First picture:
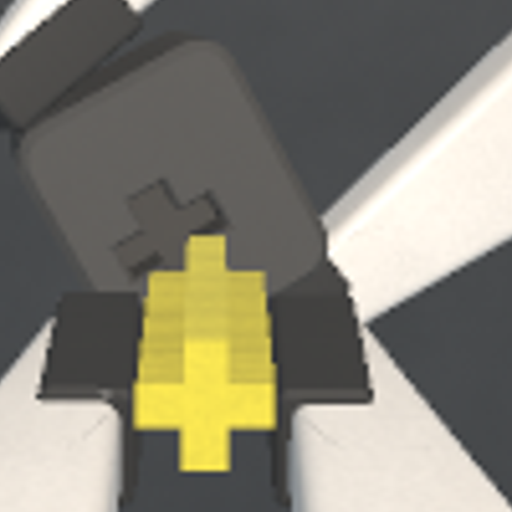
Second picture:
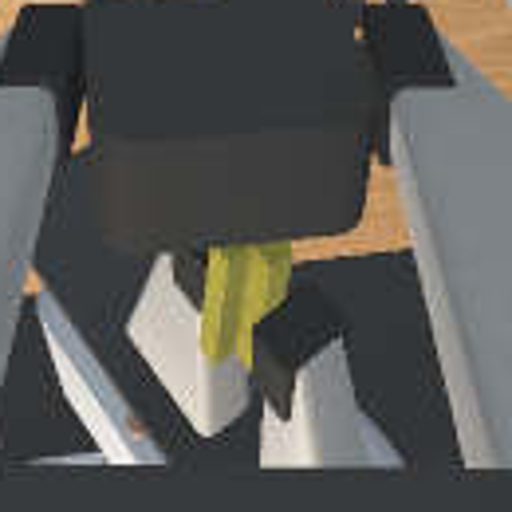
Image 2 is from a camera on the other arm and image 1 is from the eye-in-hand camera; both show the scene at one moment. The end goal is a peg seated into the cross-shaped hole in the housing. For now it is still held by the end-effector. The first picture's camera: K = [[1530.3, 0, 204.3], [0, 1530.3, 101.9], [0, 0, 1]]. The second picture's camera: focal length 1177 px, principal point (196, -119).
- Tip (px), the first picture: (206, 288)
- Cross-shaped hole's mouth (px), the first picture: (172, 238)
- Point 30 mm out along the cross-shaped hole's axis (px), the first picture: (228, 312)
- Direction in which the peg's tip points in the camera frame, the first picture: [0.00, -0.20, 0.98]
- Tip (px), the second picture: (254, 228)
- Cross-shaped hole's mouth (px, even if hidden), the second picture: (238, 149)
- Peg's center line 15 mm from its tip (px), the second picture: (244, 291)
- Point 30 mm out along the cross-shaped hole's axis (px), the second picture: (227, 327)
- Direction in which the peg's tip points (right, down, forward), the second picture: [0.05, -0.73, -0.69]
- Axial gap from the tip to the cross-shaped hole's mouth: 12.7 mm
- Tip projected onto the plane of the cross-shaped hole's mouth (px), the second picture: (260, 147)
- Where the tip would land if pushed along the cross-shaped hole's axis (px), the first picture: (184, 258)
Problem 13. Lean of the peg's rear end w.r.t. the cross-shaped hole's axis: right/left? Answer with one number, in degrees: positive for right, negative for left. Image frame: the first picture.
-9.9
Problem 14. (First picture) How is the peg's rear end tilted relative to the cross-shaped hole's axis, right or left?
Left
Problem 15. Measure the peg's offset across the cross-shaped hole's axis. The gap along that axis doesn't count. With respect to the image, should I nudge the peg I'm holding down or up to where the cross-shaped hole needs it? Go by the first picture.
up
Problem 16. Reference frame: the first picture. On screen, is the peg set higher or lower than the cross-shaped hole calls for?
lower
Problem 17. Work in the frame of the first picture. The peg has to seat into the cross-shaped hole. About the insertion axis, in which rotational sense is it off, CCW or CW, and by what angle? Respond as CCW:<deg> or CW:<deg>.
CW:28.5
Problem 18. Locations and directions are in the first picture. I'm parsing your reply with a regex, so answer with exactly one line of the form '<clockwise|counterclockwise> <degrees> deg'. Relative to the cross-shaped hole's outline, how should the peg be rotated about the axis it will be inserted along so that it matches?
counterclockwise 28.5 deg
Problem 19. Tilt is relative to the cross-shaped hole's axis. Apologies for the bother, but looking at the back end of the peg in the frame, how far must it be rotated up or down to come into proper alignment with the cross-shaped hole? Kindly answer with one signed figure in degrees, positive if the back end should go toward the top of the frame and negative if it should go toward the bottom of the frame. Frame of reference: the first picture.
+5.5°
